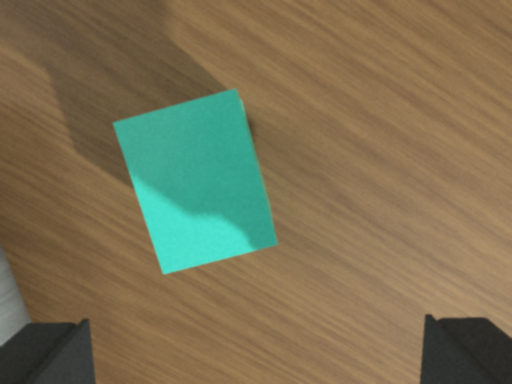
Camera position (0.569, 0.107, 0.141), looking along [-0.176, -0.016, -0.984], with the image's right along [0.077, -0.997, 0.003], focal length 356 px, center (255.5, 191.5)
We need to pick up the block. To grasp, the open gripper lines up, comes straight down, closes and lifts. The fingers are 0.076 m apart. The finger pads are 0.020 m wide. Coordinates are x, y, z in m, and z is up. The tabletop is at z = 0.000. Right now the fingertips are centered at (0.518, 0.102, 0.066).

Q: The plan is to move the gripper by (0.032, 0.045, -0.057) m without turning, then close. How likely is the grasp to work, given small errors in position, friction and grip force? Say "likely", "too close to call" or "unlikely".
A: unlikely
